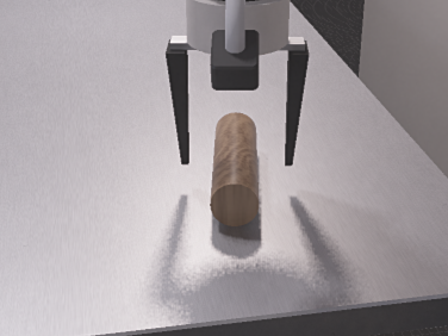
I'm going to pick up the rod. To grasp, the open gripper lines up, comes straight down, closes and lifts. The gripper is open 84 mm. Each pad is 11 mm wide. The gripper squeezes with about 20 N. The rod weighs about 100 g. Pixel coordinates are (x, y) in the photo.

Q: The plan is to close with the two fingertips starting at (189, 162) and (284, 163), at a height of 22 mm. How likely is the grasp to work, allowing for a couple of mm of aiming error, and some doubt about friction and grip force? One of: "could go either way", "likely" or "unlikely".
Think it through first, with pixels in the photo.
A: Way in: clear.
The fingers overlap it by 17 mm from their tips.
Width at the pads: 38 mm
Once gripped, the pads press on it about 5° from head-on.
Weight: about 100 g
Center of mass: (235, 164), 2 mm horizontally from the middle of where it's gripped
The pads can hold that.
Answer: likely
